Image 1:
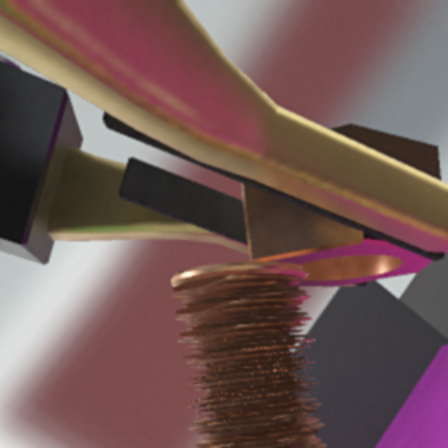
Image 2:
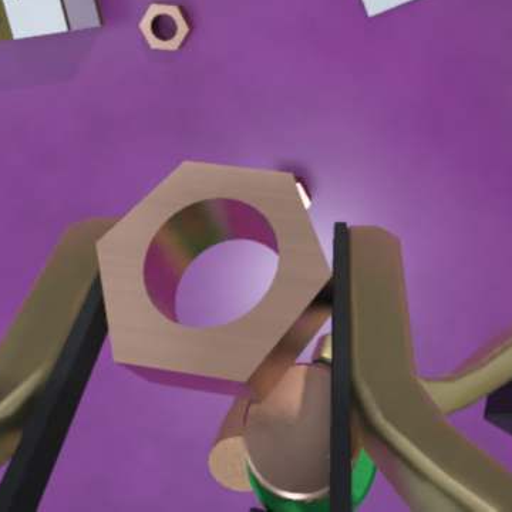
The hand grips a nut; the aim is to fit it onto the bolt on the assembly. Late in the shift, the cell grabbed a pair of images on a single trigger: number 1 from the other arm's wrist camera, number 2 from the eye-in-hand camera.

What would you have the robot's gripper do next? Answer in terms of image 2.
Tilt the nut's tail end 2 degrees to the right, pivoting on its leading end. Shift the nut 8 mm to the right and 12 mm toward the bottom of the picture. Then slide it straight on.
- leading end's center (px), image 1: (345, 268)
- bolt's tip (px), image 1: (239, 273)
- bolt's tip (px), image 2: (302, 426)
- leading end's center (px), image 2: (233, 293)
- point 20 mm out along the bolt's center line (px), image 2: (286, 391)
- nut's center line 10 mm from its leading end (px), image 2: (211, 259)
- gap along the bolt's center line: 1 mm
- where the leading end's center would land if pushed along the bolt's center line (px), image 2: (235, 297)
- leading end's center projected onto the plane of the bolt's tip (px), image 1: (346, 280)
